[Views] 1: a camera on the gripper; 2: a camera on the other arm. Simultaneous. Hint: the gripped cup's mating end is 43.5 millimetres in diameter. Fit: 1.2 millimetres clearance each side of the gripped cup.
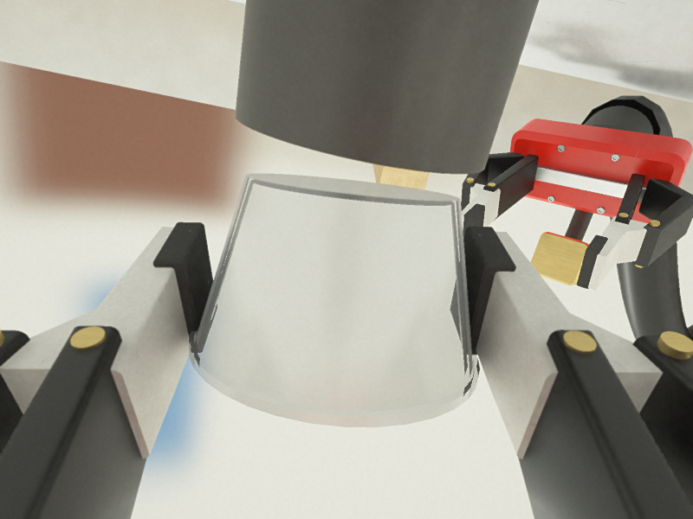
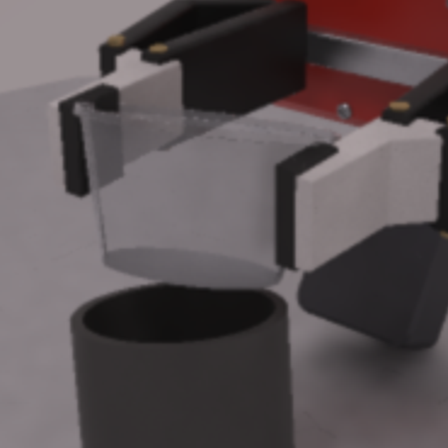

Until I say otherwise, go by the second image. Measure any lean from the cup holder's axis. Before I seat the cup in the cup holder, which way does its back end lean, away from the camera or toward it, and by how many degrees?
Away from the camera, by 5 degrees.
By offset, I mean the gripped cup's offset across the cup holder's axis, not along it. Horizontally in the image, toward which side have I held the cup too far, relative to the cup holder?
The right.
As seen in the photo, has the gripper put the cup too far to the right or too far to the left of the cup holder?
It has put it too far to the right.
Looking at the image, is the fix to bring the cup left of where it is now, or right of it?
The fix is to bring it left.
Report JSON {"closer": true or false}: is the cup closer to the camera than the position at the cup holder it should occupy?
{"closer": false}
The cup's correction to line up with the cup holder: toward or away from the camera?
Toward
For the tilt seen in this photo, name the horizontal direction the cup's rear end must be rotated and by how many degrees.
Left, 10°
